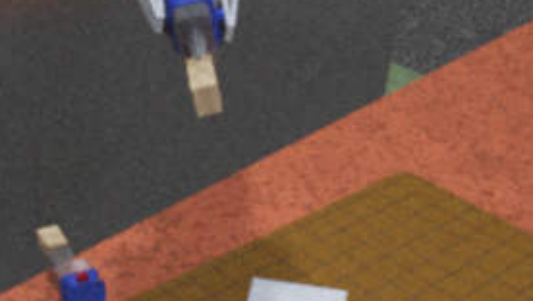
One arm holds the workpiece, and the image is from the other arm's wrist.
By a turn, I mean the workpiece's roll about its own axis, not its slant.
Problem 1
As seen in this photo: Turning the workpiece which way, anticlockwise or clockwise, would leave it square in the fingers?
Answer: Clockwise
